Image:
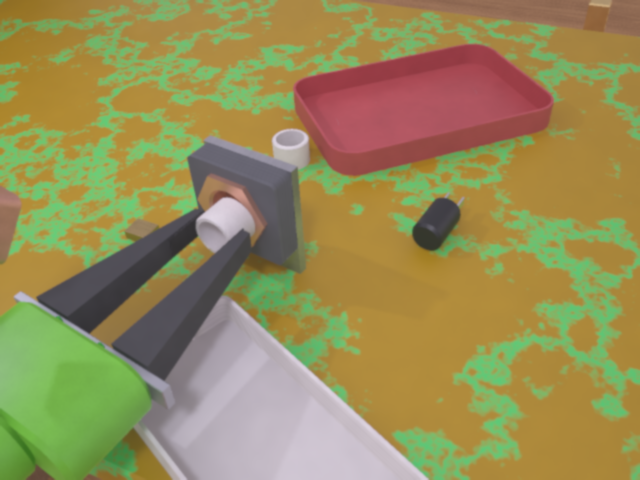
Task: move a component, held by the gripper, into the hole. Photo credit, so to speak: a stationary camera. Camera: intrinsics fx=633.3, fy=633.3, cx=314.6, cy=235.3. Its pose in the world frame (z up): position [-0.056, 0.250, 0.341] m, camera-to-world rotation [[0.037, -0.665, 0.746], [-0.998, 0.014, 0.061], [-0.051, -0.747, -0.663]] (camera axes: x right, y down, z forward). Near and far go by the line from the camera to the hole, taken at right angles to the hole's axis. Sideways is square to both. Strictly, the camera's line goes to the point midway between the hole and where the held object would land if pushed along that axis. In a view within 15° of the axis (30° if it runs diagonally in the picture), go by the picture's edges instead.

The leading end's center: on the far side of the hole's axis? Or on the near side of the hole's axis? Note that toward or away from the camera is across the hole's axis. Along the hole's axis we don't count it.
Near side

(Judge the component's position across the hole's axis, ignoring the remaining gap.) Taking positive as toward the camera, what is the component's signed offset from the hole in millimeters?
+4.2 mm

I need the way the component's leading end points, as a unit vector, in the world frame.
[0.85, -0.53, 0.00]

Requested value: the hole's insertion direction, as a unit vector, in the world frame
[0.85, -0.53, 0.00]

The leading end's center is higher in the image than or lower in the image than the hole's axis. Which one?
Lower
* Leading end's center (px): [236, 217]
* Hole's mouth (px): [229, 213]
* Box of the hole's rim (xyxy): [211, 192, 248, 232]
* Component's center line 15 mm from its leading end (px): [222, 230]
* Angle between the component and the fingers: 0 degrees
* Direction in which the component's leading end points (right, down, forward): [0.56, -0.57, 0.60]
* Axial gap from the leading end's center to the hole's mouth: 1.3 mm
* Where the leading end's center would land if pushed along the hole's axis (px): [237, 216]
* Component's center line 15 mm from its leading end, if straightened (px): [222, 230]
